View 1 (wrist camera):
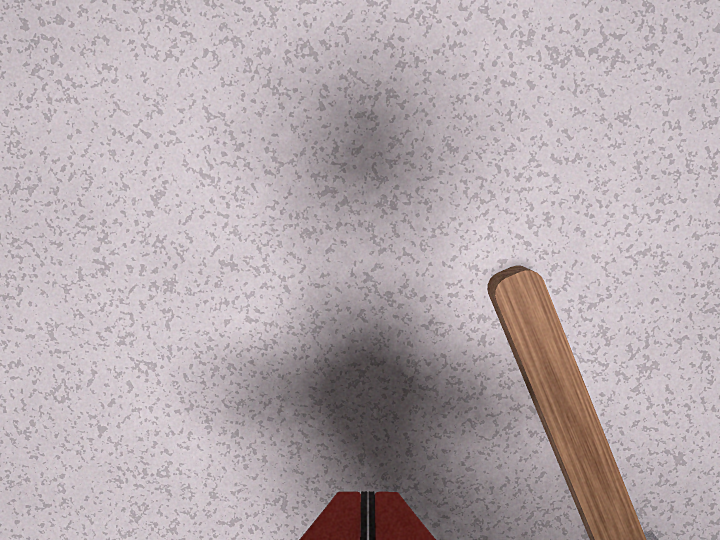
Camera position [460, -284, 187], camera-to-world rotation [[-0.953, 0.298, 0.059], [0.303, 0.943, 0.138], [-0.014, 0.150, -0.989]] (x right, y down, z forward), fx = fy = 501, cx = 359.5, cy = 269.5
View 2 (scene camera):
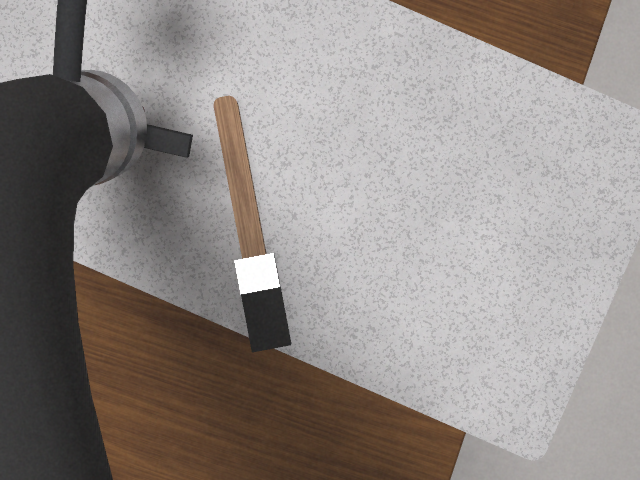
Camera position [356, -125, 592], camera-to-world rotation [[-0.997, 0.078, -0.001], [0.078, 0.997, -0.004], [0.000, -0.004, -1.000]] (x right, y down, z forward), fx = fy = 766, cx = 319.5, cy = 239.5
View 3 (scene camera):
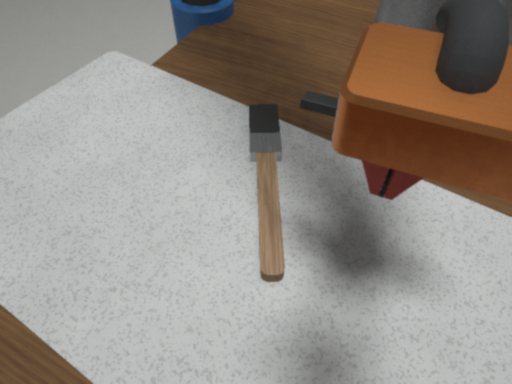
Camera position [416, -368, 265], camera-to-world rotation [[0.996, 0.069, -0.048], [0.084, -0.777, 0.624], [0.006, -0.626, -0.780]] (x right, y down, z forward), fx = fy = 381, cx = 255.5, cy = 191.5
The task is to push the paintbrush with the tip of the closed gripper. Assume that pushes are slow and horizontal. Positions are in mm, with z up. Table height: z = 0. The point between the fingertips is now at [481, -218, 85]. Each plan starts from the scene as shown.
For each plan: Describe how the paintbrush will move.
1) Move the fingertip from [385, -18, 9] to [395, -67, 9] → It slides along with almost no turn.
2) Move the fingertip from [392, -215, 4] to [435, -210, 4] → It slides, and turns counterclockwise by about 20° (seen from above).
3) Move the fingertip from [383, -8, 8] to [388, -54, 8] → It slides along with almost no turn.
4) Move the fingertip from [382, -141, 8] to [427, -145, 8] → It slides, and turns counterclockwise by about 20° (seen from above).
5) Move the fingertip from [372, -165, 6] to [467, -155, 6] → It slides, and turns counterclockwise by about 45° (seen from above).
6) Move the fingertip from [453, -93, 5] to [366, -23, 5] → It slides, and turns counterclockwise by about 15° (seen from above).
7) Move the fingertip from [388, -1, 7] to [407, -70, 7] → It slides along with almost no turn.
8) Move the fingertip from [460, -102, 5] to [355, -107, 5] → It slides, and turns counterclockwise by about 40° (seen from above).
